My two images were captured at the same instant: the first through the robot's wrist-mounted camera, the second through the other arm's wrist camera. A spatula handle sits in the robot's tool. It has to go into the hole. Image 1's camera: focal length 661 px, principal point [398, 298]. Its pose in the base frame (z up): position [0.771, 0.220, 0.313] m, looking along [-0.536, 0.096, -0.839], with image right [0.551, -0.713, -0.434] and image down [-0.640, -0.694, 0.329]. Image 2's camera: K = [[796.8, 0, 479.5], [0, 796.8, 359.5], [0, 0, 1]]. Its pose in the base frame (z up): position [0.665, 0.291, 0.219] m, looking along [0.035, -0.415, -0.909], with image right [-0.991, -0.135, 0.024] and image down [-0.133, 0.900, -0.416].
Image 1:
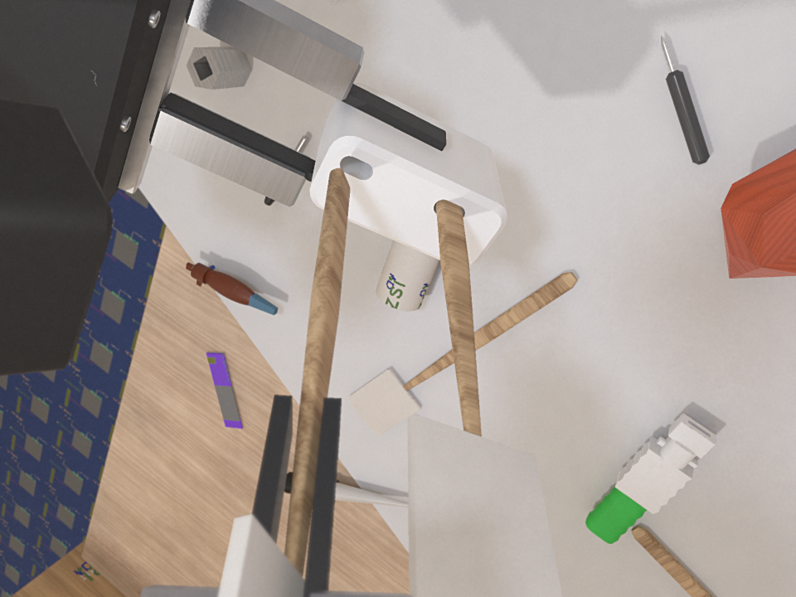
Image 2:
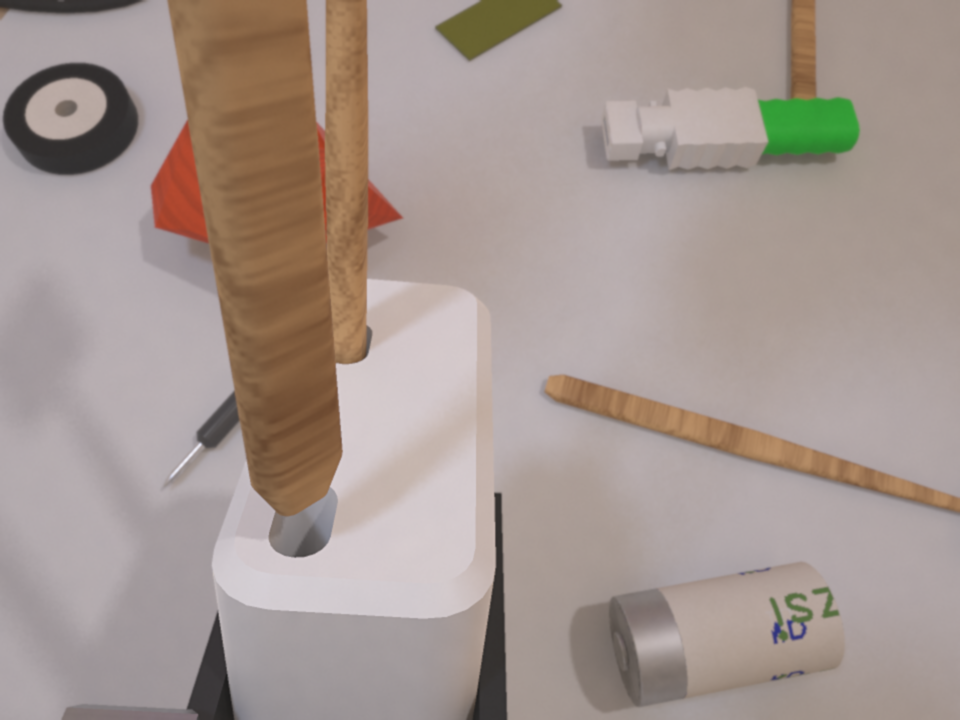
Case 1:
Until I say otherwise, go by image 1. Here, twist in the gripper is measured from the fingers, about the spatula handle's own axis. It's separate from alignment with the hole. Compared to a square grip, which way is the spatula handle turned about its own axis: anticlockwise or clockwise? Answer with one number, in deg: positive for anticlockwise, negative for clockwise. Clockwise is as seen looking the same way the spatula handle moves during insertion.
24

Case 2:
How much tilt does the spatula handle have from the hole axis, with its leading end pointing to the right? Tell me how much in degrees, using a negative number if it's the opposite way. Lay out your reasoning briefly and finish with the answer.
Leading end at [340, 175]
50 mm back along its center line: [328, 274]
If it were straight, that would be at [325, 283]
The difference has a component of 2.1 px to the right
At about 4.36 px/mm, that's 2.1 / 4.36 = 0.5 mm
Its rear end leans asin(0.5 / 50) = 1° that way, so its leading end points to the left
Answer: -1

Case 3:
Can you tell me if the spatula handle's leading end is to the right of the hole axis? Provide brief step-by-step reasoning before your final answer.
Leading end at [340, 175], hole at [356, 168]
Gap along the axis ≈ 6.9 mm
Pushed straight in, it lands at [342, 164]
Its miss has a component of 14.5 px to the left
Scale that way ≈ 3.37 px/mm
Offset = 14.5 / 3.37 = 4.3 mm
Answer: no

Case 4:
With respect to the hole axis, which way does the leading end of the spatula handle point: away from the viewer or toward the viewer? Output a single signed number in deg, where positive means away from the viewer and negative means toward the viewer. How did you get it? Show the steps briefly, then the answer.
If it were straight, the spatula handle would be seen about 30° from end-on
It's seen about 27° from end-on
Its rear end leans 30 - 27 = 3° toward the viewer, so its leading end points away from the viewer
Answer: 3

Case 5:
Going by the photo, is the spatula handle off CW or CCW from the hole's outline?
It's off 44° CW.

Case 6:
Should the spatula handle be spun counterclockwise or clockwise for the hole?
Counterclockwise

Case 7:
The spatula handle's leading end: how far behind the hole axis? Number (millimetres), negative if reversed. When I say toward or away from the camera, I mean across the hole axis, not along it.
-0.6
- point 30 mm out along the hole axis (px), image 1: [350, 223]
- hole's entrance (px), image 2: [304, 517]
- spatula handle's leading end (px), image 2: [301, 498]
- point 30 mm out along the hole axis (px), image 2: [291, 247]
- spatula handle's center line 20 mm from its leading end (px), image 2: [278, 310]
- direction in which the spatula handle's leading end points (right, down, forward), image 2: [-0.04, 0.82, 0.57]
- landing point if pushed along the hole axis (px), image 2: [304, 550]

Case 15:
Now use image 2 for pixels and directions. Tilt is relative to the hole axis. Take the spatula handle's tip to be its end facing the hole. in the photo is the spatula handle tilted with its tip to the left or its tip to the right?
right

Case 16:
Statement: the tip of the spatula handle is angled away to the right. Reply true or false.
true
